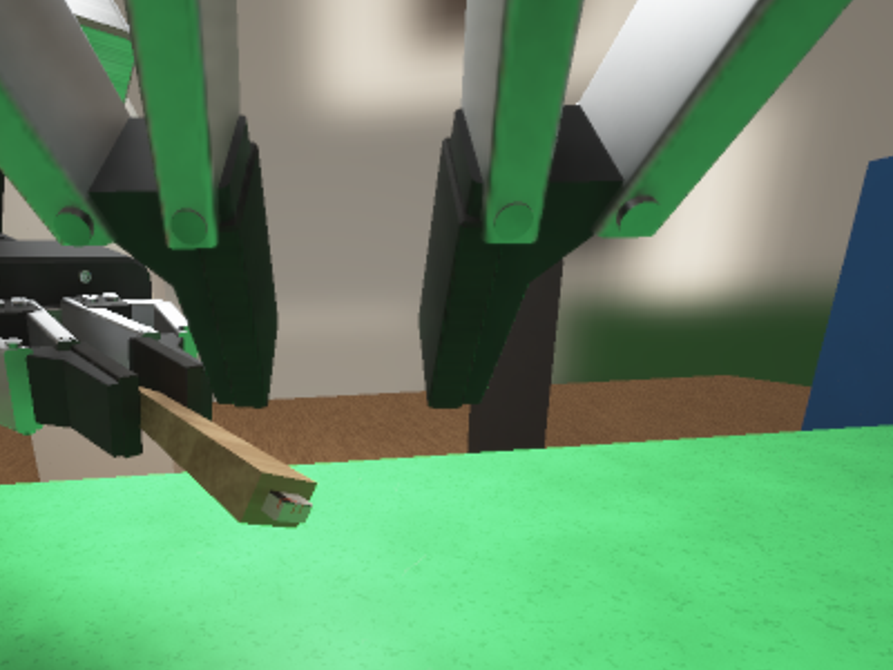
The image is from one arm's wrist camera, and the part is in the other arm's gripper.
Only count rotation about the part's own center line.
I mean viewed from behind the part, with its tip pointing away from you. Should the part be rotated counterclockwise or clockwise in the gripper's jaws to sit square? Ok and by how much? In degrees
clockwise, 24.5°
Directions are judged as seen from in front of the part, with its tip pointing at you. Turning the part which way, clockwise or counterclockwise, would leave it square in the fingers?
counterclockwise
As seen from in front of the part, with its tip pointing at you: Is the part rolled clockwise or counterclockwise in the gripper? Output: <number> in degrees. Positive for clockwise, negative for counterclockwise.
24.5
